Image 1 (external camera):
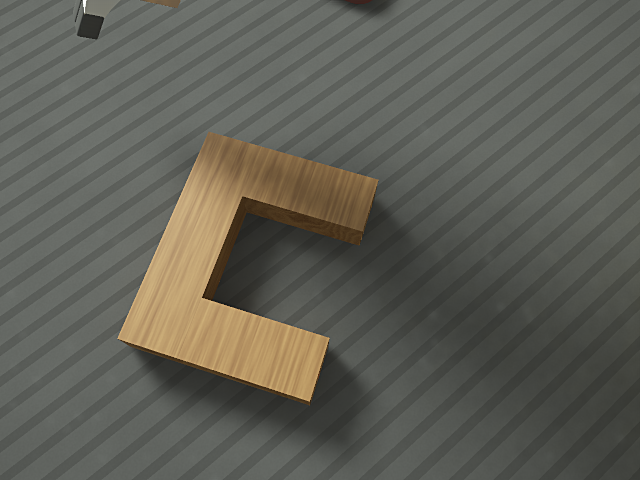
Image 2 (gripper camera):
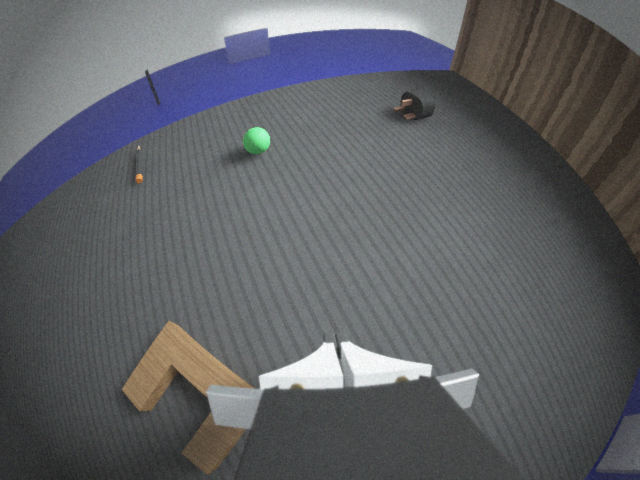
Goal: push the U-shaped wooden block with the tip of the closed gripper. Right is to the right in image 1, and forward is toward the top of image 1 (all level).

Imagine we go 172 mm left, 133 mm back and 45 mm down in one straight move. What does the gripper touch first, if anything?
The table
